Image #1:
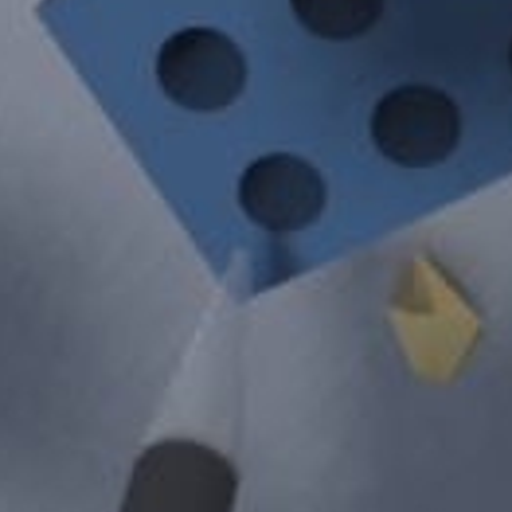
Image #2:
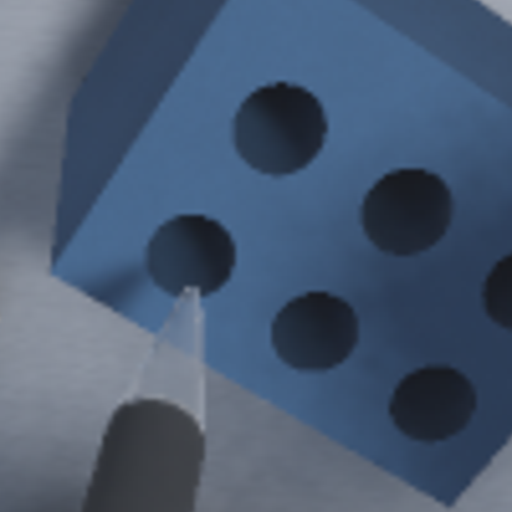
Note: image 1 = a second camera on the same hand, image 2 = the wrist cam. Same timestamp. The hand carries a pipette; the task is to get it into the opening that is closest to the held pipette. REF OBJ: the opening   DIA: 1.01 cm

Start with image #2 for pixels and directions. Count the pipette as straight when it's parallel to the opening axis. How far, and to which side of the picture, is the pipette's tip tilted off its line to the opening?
7.4° to the right

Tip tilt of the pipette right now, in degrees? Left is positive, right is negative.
-7.4°

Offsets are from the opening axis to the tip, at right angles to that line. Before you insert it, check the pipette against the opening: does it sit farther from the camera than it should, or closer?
Closer

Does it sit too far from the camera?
No.
